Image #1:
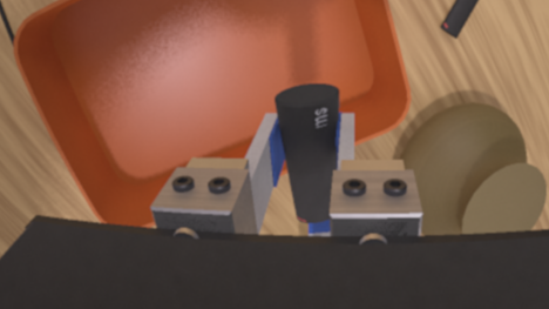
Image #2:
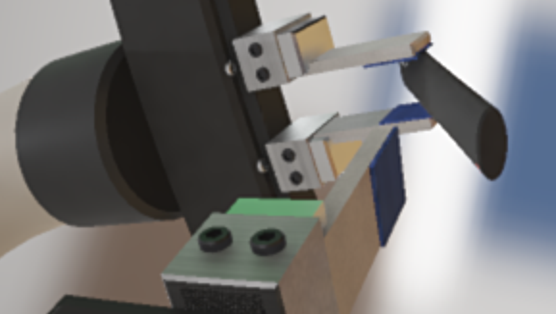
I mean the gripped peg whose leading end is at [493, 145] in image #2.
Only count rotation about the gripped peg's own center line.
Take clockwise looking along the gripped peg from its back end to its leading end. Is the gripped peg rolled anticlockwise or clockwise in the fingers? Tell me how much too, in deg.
anticlockwise, 12 degrees

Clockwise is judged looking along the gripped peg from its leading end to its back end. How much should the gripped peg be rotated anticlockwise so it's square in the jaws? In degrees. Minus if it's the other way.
12

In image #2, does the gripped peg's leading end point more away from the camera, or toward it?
toward
